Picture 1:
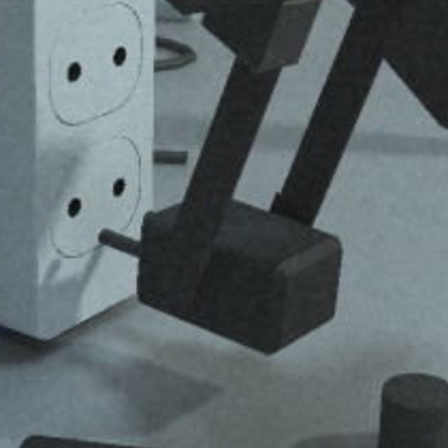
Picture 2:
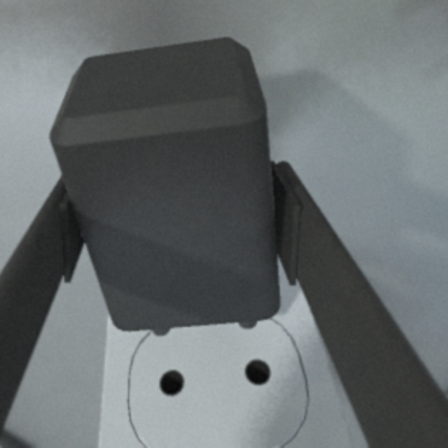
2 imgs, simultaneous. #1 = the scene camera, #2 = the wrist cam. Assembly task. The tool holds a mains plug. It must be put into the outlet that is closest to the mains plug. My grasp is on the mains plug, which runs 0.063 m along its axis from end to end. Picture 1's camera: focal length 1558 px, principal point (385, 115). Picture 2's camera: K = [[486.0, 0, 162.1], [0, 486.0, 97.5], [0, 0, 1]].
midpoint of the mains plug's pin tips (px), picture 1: (124, 226)
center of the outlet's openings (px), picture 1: (97, 197)
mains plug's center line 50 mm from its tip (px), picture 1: (271, 282)
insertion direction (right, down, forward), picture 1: [-0.86, -0.21, 0.46]
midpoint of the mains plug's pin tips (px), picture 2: (204, 325)
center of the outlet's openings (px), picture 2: (214, 377)
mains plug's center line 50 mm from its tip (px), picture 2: (167, 139)
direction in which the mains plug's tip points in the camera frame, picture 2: [0.17, 0.86, 0.49]
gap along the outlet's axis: 9.6 mm
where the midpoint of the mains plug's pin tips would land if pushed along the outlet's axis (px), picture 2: (210, 349)
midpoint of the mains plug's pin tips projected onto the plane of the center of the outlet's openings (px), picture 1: (97, 217)
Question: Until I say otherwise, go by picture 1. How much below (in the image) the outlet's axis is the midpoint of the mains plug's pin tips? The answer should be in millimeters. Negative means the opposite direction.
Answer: 5.4
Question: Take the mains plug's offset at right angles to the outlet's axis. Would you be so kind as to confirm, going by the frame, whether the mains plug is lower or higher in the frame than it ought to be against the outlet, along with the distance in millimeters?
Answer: Lower, 5.4 mm
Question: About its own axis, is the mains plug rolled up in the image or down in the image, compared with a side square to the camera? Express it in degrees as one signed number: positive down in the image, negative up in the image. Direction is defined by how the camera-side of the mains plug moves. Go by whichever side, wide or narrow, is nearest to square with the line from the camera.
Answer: 28.6
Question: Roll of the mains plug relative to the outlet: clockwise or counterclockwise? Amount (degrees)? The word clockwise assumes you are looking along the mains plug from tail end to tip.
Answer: clockwise, 2.5 degrees
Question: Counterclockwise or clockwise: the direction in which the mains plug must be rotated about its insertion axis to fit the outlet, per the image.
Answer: counterclockwise
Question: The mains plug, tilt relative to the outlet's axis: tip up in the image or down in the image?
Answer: up
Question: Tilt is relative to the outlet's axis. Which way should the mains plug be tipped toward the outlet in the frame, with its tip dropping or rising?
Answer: dropping
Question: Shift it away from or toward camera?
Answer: Toward
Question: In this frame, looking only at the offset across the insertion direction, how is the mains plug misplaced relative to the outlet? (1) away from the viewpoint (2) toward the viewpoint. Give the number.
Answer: 1
